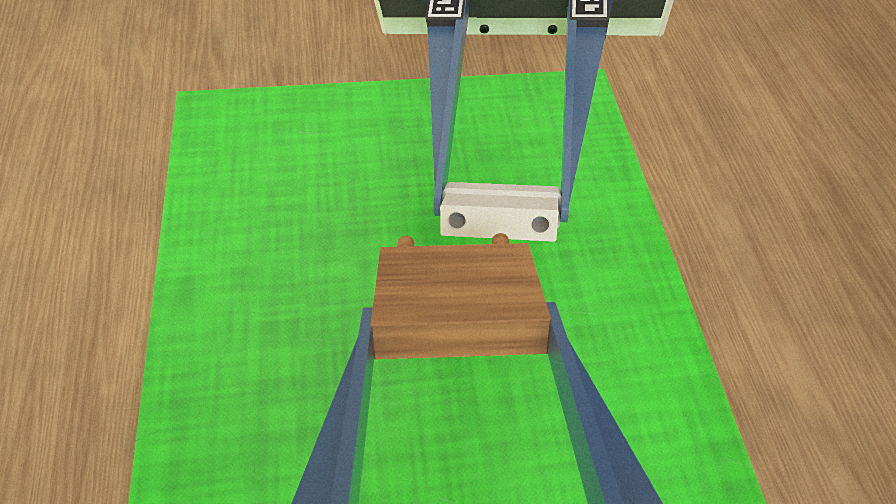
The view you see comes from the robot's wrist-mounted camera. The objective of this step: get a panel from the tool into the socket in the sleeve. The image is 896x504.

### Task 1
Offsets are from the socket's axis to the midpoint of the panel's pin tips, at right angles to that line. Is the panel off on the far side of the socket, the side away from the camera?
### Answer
No
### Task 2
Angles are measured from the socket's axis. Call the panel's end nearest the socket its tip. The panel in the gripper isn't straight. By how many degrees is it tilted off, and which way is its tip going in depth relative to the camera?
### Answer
3°, tip toward the camera
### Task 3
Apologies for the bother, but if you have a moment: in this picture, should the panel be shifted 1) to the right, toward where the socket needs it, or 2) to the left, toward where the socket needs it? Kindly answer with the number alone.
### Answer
1
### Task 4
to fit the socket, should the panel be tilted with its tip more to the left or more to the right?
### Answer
right
